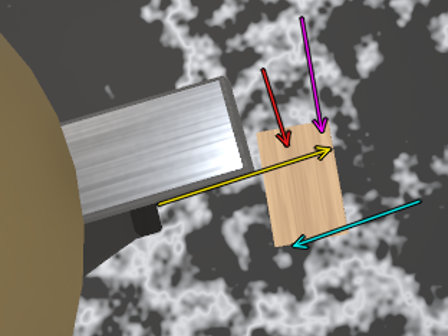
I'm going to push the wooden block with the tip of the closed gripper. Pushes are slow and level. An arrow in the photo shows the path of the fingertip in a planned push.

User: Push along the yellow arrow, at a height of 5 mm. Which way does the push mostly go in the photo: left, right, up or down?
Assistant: right

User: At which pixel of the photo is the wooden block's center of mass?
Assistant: (303, 183)

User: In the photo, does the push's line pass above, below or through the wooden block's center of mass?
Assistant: Above it

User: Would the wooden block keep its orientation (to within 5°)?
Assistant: No.
